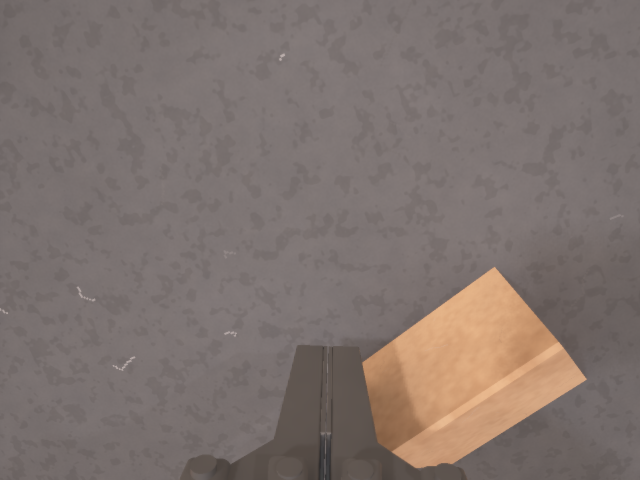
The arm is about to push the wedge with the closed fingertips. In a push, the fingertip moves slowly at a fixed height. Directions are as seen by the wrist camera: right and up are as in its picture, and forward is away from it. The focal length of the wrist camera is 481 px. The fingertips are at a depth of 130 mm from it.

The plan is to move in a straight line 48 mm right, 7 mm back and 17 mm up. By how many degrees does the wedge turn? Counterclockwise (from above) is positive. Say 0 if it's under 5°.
-13

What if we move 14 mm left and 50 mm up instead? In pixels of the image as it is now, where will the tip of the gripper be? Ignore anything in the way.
(277, 186)

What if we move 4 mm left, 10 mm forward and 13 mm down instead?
(314, 405)
